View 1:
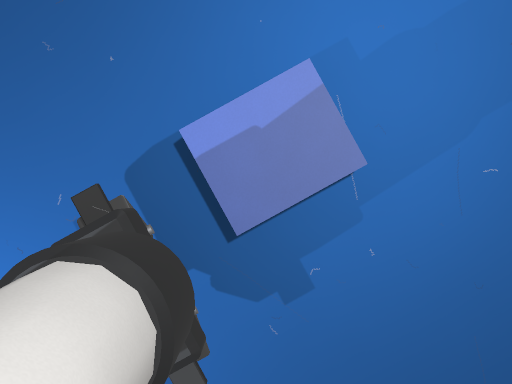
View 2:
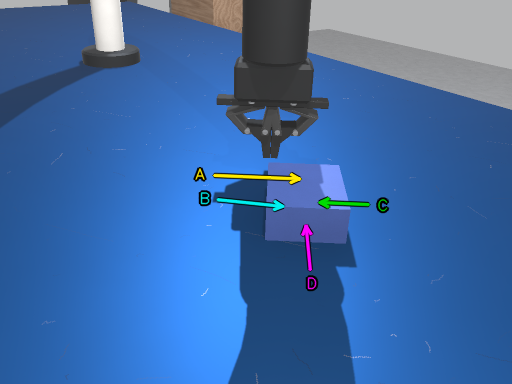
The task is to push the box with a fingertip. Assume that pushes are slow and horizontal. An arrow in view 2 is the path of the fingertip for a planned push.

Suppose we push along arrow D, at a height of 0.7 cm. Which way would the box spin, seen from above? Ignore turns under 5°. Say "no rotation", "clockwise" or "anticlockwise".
no rotation
